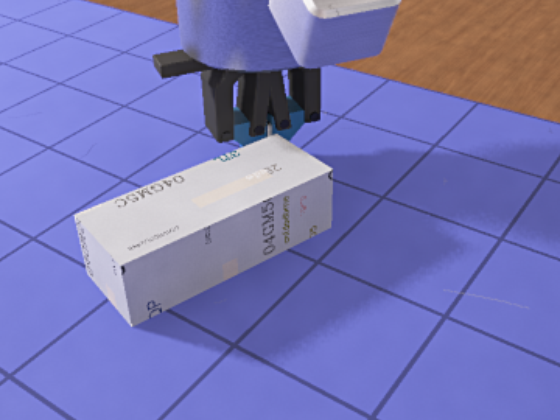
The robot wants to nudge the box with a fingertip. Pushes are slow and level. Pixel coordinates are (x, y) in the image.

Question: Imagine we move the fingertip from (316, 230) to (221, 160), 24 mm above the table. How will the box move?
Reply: It slides, and turns counterclockwise by about 50° (seen from above).
